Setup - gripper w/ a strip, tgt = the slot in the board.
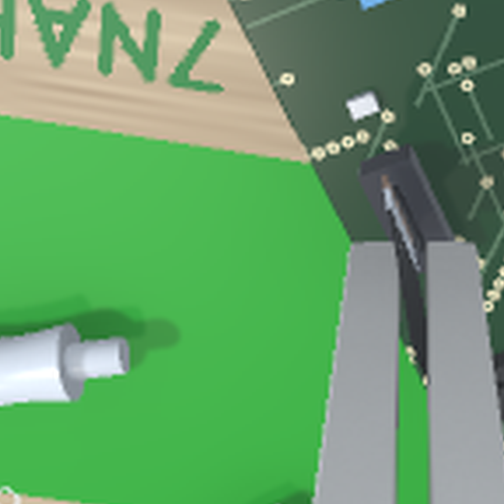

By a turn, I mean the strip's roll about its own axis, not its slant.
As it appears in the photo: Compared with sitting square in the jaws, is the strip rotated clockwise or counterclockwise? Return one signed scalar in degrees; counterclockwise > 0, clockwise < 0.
+19
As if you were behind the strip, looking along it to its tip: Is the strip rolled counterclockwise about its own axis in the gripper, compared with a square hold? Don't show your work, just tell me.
yes
